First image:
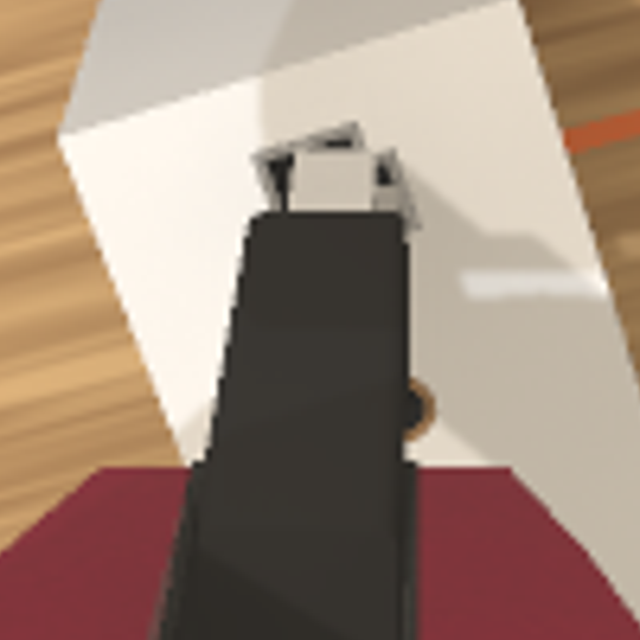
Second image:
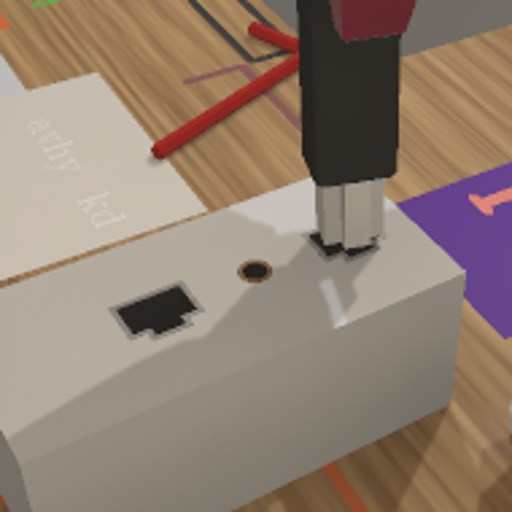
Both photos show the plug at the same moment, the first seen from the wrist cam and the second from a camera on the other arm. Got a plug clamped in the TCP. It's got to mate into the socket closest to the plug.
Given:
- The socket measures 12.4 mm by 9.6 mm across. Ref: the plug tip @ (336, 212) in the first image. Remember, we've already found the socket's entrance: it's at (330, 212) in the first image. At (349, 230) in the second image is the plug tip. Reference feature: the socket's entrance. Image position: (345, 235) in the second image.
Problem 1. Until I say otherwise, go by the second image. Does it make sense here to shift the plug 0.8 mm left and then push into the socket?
Not yet. Swing the plug's tail end 3° toward the camera, pivoting on its tip. Turn it 17° counterclockwise, as seen from its tail end. Then make that move, and push it straight in.
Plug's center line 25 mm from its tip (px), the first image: (322, 366)
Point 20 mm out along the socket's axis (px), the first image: (332, 326)
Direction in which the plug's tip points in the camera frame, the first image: [0.00, -0.28, 0.96]
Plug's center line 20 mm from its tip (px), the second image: (349, 142)
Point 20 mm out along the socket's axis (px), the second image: (347, 150)
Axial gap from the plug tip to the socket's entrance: 1.5 mm
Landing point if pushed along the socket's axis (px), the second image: (349, 236)
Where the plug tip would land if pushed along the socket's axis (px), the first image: (335, 204)
